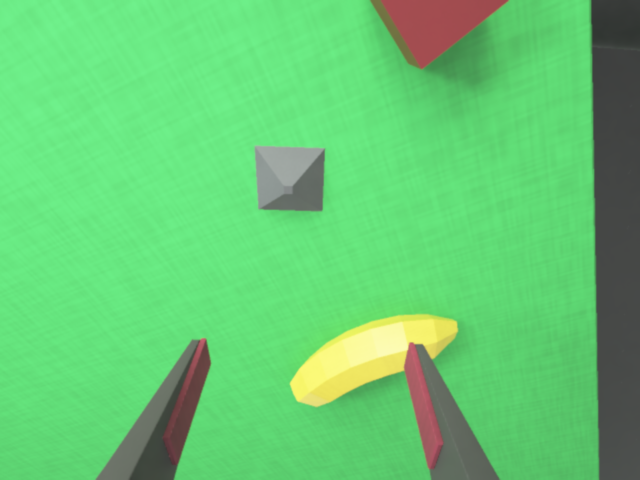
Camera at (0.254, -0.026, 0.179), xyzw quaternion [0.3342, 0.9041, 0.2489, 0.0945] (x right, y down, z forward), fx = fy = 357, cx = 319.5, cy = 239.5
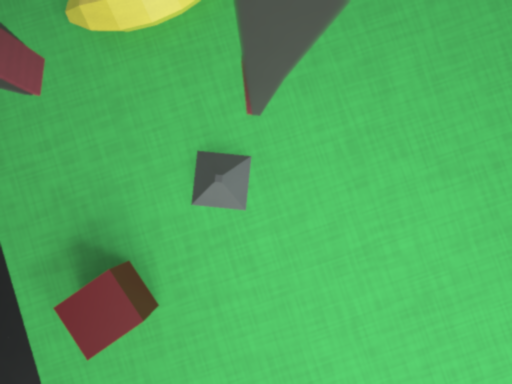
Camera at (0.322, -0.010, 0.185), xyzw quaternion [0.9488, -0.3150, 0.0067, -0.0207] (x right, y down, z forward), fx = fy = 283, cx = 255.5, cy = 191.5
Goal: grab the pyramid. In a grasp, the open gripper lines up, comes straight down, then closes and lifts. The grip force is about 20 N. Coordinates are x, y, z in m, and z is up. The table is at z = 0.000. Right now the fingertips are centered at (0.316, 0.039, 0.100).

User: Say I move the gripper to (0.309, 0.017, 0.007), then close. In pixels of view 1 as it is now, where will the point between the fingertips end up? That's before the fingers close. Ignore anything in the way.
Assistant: (295, 181)

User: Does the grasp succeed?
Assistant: No
